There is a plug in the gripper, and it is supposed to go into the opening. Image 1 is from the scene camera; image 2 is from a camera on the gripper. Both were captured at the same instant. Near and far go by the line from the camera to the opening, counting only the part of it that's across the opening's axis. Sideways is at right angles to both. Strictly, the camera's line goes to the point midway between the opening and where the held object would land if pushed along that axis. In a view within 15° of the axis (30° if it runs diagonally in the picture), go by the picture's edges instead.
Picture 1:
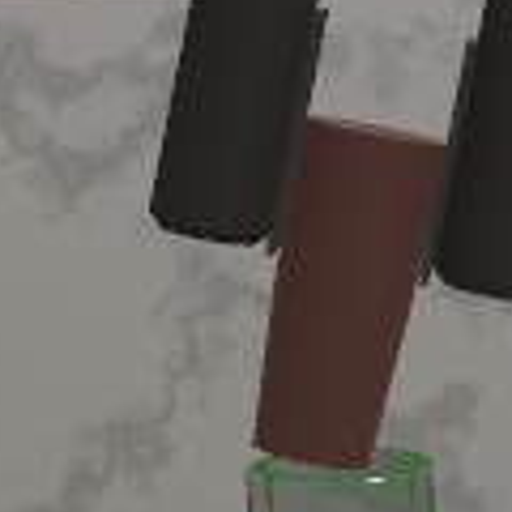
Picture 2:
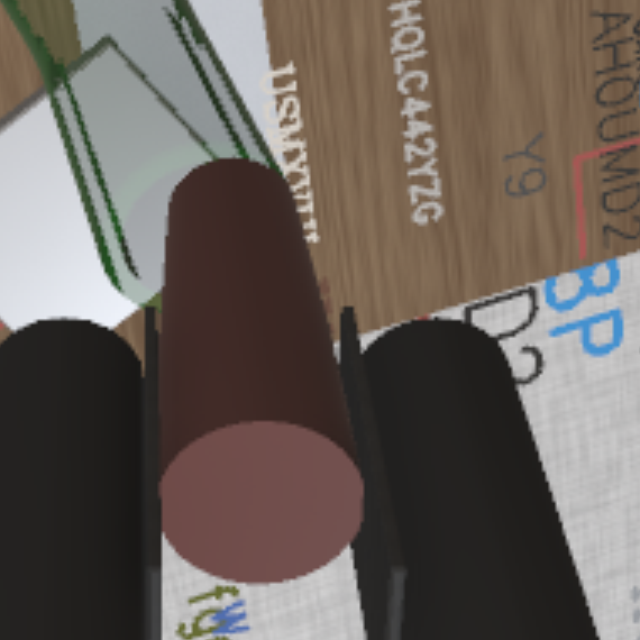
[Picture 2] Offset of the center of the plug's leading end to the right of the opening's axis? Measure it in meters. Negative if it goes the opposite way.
0.0038
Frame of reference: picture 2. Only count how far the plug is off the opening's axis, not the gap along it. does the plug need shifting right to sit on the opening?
no
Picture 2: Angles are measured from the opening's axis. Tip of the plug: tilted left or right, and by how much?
Right by 12°
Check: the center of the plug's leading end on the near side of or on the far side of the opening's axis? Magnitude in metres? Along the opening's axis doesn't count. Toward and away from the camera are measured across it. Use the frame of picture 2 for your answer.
0.0016 m to the near side
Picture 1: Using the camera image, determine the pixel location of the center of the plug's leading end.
[310, 454]
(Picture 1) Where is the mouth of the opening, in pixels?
[339, 463]
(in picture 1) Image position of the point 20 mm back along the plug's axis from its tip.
[347, 270]
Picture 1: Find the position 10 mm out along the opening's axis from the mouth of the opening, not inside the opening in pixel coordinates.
[337, 370]
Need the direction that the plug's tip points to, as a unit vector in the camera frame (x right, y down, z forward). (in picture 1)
[-0.20, 0.98, 0.00]
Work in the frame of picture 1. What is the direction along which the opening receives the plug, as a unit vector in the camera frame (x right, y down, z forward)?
[0.03, 1.00, 0.03]
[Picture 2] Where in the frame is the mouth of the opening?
[199, 231]
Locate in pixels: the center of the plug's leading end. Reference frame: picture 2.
[232, 212]
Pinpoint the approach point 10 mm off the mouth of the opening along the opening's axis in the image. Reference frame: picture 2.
[227, 296]
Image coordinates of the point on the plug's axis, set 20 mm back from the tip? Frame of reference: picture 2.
[246, 359]
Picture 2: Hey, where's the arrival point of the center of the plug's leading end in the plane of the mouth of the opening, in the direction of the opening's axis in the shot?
[227, 203]
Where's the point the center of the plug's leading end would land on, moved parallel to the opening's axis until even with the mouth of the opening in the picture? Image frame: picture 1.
[311, 468]
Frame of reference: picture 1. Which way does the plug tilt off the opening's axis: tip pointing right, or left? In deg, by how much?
13° left
